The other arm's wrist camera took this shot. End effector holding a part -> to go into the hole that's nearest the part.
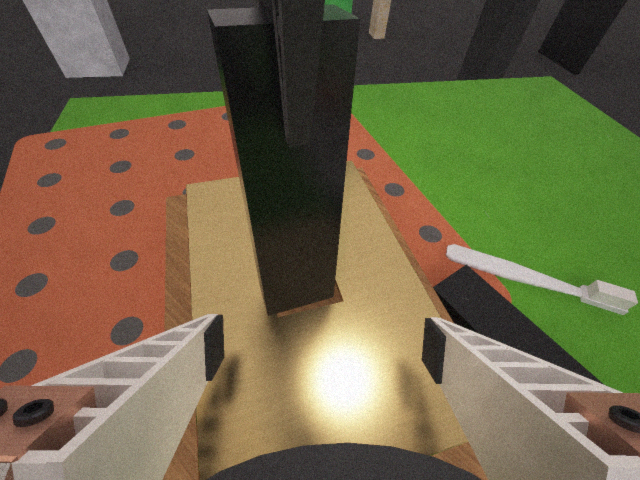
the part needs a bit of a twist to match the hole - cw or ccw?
cw
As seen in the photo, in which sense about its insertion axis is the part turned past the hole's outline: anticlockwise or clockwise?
anticlockwise
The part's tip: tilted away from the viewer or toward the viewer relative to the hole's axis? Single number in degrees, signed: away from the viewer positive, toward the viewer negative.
-5
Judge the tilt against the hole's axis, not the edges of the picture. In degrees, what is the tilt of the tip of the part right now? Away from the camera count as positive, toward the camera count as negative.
-5°
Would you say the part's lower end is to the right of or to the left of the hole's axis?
Left
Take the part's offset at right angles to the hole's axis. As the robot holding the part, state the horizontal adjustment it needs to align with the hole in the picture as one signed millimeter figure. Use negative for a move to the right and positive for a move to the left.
-4.9 mm
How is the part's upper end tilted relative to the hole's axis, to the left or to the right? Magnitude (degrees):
Left, 1 deg
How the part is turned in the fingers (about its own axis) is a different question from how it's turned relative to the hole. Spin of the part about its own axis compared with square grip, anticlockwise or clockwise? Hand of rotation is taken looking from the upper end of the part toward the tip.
Anticlockwise
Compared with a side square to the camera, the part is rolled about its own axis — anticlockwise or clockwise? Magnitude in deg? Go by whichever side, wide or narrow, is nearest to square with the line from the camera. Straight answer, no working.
Anticlockwise, 14 deg
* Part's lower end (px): (296, 292)
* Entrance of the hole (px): (306, 293)
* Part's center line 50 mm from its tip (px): (292, 209)
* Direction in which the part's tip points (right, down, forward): [-0.02, 0.70, 0.72]
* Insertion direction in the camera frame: [-0.05, 0.63, 0.77]
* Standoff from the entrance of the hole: 3.6 mm
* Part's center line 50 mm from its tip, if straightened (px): (295, 218)
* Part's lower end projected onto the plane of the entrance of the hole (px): (296, 296)
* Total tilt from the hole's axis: 5 deg
